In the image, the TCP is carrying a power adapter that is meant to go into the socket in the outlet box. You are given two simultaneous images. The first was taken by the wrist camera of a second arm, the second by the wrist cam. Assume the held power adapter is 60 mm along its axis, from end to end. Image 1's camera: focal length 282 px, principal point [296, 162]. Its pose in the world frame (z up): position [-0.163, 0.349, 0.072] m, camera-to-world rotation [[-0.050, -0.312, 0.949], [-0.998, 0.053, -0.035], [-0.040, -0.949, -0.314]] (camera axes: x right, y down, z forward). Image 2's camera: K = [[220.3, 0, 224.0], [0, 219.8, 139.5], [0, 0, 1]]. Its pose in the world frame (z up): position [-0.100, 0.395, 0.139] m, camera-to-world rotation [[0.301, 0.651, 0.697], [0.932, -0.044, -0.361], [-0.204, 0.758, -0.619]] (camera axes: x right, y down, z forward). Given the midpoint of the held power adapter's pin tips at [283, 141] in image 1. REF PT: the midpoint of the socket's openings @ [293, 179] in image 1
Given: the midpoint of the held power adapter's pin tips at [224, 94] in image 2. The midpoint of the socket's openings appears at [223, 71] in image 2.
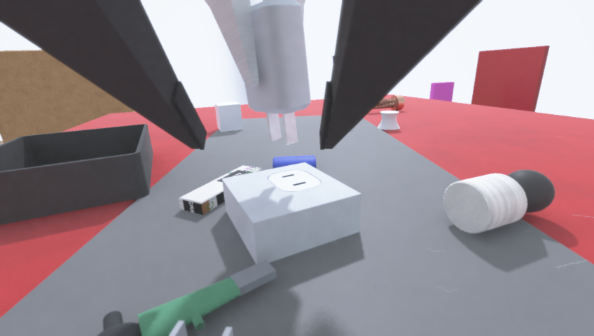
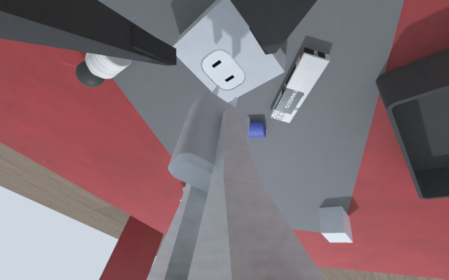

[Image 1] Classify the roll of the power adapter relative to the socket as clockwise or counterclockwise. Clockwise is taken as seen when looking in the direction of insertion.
counterclockwise

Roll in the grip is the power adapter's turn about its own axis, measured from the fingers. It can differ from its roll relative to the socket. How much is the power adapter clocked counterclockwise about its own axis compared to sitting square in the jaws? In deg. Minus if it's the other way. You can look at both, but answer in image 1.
-2

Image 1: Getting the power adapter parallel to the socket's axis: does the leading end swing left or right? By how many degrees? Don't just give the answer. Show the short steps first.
Leading end at [283, 141]
50 mm back along its center line: [268, 31]
If it were straight, that would be at [277, 31]
The difference has a component of 9.0 px left
At about 2.29 px/mm, that's 9.0 / 2.29 = 3.9 mm
Its tail end leans asin(3.9 / 50) = 4° that way, so its leading end points right
=> left, 4 degrees

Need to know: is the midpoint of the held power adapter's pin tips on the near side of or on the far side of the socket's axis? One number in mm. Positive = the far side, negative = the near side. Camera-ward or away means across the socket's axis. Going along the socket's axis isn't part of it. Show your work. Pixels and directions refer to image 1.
Image 1: leading end at [283, 141], socket at [293, 179]
Image 2: leading end at [224, 94], socket at [223, 71]
Let g be the gap along the axis, d the offset away from image 1's camera, and s the offset to the right in image 1
s ≈ -3.9 mm
In image 1 it looks 19.0 mm out along the axis: 0.93 g + 0.37 d + 0.01 s = 19.0
In image 2 it looks 5.7 mm across the axis (right is positive): 0.57 d - 0.82 s = 5.7
Solving: g = 18.7 mm, d = 4.4 mm
=> 4.4

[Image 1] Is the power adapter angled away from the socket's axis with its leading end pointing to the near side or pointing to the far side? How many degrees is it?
far side, 2 degrees

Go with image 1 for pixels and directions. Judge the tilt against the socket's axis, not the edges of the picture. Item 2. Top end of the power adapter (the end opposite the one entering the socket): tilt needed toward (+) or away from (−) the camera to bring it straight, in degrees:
-2°
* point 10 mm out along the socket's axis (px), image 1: [292, 160]
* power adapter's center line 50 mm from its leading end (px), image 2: [209, 162]
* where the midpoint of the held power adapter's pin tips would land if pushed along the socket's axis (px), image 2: [230, 76]
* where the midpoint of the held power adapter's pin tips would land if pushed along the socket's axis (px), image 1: [285, 177]
